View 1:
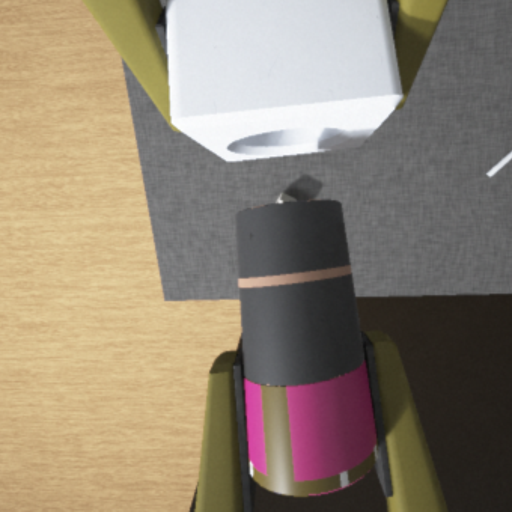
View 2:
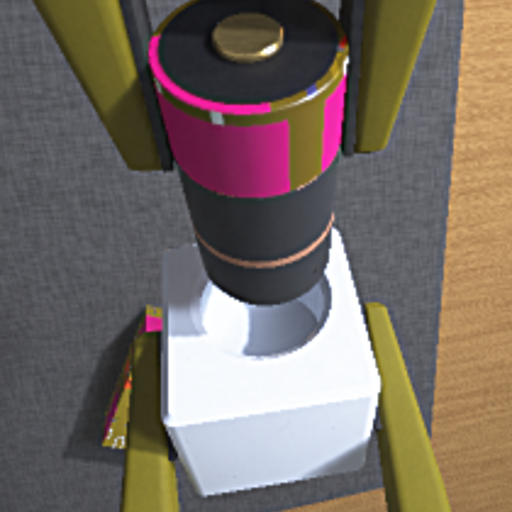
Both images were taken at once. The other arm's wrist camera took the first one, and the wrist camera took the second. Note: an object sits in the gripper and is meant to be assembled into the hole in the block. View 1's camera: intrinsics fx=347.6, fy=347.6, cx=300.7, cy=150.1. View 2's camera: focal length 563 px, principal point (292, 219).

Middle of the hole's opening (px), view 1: (290, 143)
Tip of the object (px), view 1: (288, 208)
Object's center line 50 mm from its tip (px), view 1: (314, 455)
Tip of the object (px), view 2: (266, 248)
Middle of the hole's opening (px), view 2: (261, 296)
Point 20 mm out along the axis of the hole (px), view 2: (254, 237)
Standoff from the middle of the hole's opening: 16.2 mm
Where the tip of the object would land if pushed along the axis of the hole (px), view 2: (270, 295)
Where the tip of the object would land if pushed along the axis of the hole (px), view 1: (281, 144)

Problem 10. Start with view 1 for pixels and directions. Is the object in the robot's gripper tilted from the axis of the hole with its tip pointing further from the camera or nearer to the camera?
Further

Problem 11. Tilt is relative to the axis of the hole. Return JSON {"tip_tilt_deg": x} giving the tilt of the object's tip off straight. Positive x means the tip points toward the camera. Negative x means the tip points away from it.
{"tip_tilt_deg": -7}

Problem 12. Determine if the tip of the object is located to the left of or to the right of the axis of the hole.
Left

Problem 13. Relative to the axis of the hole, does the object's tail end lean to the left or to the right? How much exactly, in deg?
0°
